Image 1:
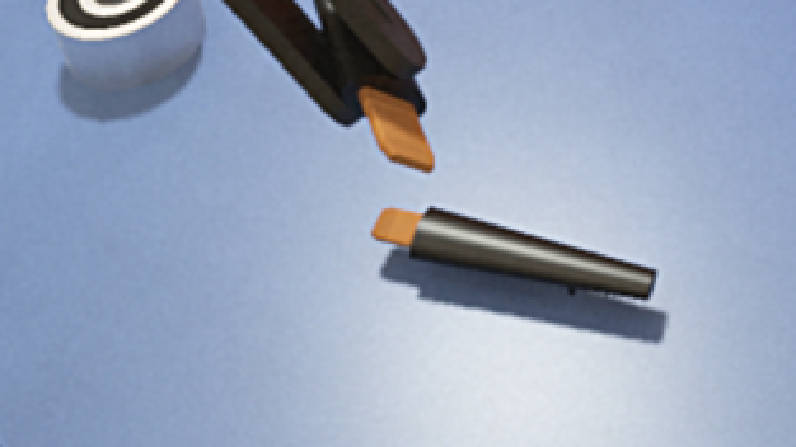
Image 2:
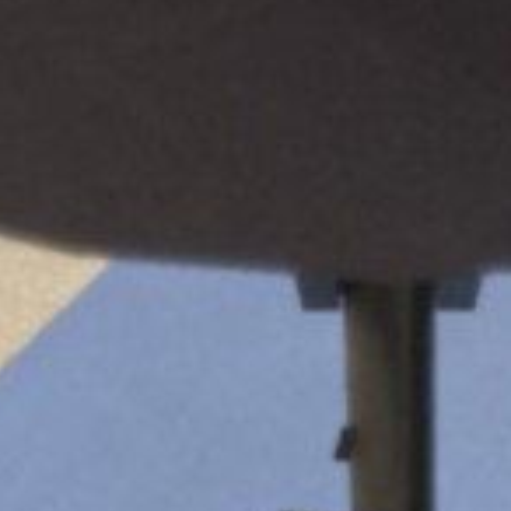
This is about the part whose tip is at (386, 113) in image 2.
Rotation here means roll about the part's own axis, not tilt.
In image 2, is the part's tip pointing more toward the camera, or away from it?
away
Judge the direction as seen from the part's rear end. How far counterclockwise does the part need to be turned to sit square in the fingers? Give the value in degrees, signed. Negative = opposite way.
13
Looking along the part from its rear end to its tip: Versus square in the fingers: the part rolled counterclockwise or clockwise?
clockwise
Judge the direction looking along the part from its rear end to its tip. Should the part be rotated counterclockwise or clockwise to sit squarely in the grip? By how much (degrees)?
13° counterclockwise
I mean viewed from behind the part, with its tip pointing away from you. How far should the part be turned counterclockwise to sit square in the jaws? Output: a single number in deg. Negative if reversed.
13
